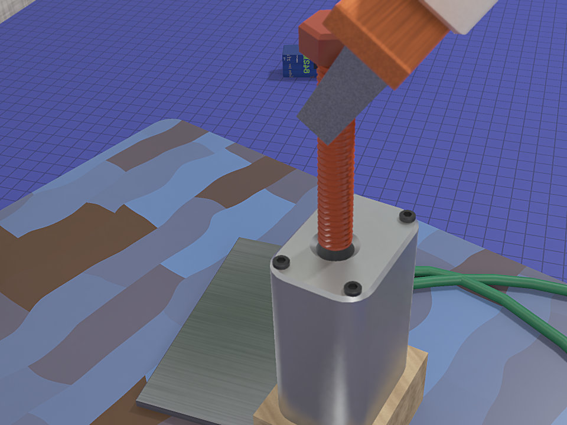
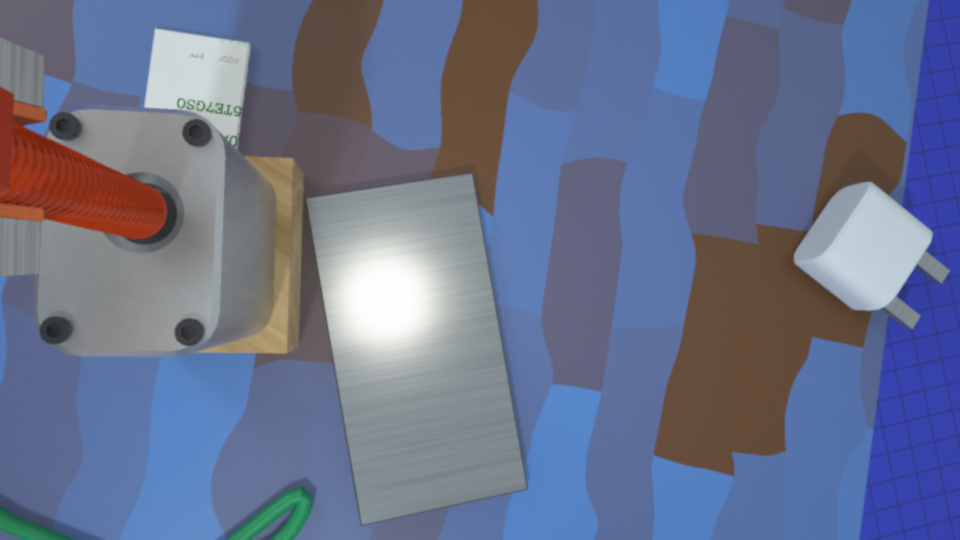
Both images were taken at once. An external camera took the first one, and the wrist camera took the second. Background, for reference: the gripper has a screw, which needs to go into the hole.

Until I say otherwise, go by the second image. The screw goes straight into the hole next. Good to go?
Yes. It's lined up and straight, so guide it straight in.
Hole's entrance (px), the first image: (335, 244)
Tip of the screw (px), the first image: (335, 240)
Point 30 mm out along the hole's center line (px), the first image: (335, 171)
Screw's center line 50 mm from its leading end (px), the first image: (336, 111)
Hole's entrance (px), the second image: (141, 212)
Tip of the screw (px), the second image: (138, 211)
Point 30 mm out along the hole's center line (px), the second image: (80, 191)
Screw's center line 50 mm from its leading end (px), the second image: (13, 168)
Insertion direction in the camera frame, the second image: [-0.13, 0.04, 0.99]
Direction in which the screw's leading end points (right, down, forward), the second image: [-0.13, 0.04, 0.99]
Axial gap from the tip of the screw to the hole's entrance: 1.7 mm
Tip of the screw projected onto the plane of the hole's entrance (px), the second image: (141, 212)
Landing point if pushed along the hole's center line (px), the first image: (335, 244)

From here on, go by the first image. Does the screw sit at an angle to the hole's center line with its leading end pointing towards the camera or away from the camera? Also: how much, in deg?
Towards, 0.2 degrees
